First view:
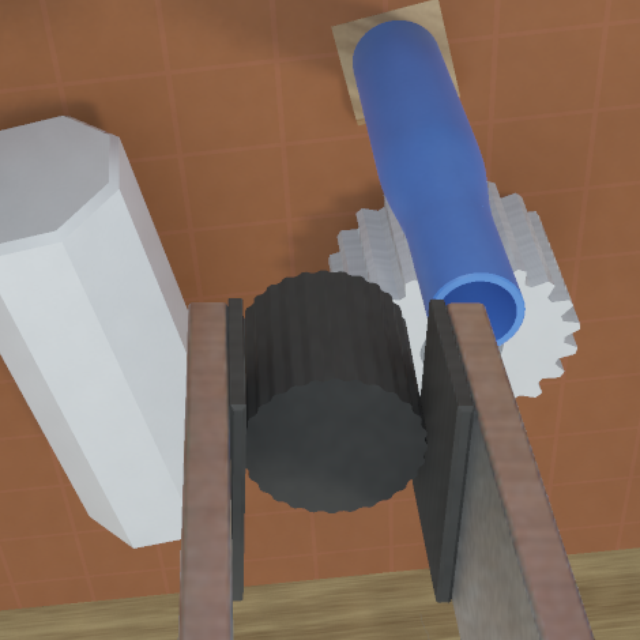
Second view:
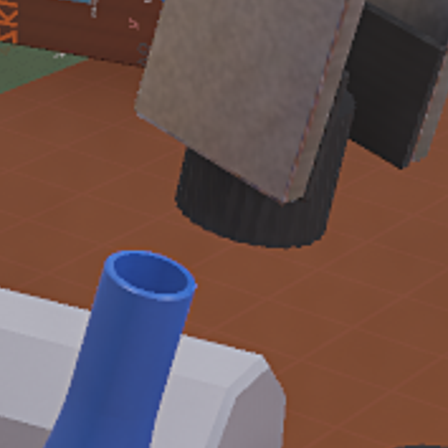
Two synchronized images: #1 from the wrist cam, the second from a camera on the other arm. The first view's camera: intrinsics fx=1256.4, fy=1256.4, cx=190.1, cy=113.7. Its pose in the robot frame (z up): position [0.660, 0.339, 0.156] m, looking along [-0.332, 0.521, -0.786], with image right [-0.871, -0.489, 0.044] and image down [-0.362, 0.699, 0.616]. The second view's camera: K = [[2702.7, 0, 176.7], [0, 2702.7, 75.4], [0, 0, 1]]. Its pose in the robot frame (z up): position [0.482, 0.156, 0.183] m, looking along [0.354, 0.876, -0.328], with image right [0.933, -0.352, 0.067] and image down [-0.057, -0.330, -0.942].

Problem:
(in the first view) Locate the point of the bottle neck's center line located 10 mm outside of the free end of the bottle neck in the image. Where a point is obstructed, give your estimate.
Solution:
(495, 374)
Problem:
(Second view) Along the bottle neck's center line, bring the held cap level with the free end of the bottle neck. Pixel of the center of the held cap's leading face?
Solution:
(241, 240)
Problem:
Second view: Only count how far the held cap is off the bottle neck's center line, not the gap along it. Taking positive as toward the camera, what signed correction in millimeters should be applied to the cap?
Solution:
+14 mm
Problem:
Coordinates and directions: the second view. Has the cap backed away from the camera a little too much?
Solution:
Yes
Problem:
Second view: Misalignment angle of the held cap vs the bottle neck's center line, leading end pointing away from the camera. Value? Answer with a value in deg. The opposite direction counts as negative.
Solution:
-3
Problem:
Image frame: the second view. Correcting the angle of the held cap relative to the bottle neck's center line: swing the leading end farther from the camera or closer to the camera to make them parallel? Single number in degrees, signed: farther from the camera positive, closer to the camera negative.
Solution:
3
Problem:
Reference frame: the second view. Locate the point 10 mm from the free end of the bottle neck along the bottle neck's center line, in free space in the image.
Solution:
(174, 194)
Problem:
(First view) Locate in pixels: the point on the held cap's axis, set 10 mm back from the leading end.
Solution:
(329, 405)
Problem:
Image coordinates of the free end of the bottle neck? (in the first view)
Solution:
(476, 314)
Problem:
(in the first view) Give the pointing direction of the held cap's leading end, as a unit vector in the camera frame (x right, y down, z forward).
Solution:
[0.02, -0.52, 0.86]
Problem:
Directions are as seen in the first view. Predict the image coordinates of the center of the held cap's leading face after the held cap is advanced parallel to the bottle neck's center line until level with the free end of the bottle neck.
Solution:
(319, 316)
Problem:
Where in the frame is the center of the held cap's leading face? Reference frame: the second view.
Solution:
(250, 213)
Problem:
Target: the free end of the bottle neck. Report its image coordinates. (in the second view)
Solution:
(150, 273)
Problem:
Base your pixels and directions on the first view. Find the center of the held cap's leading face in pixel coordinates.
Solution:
(322, 336)
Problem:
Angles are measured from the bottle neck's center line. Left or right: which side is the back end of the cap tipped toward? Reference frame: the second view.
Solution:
Left
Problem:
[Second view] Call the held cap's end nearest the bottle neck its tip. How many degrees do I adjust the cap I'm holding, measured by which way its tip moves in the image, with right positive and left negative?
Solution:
-4°
